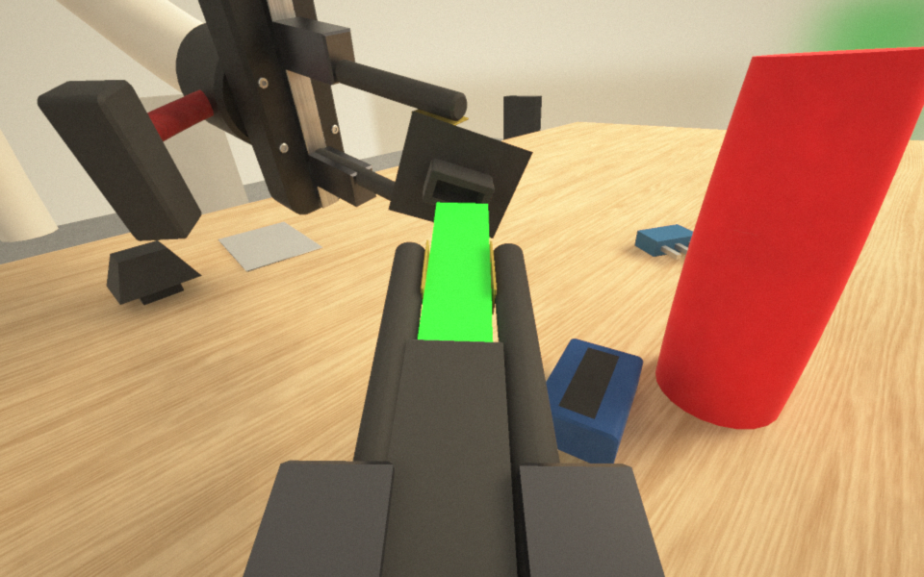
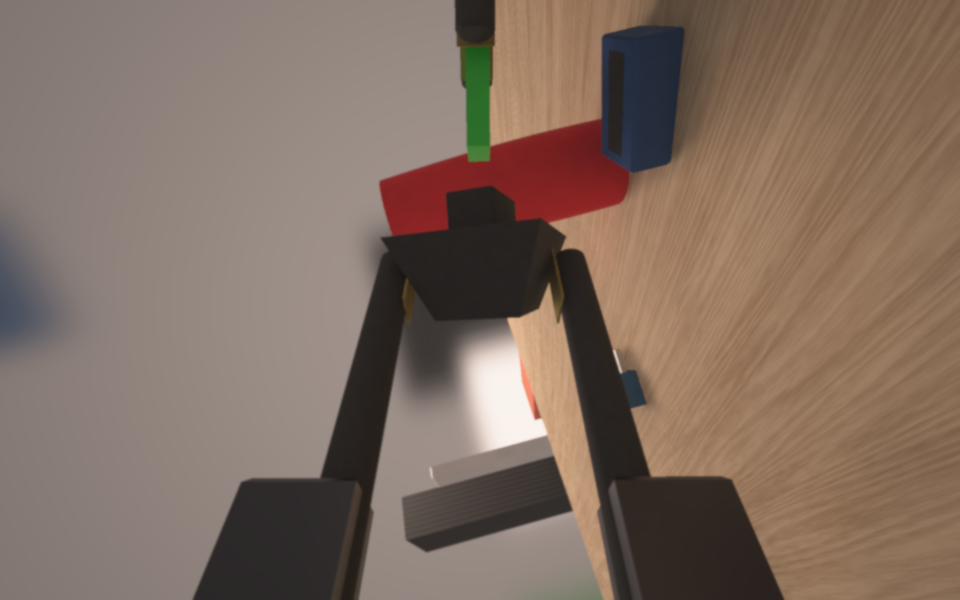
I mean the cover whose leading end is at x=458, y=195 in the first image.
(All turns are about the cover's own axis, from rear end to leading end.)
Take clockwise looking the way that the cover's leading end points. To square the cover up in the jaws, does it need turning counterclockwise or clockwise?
Clockwise
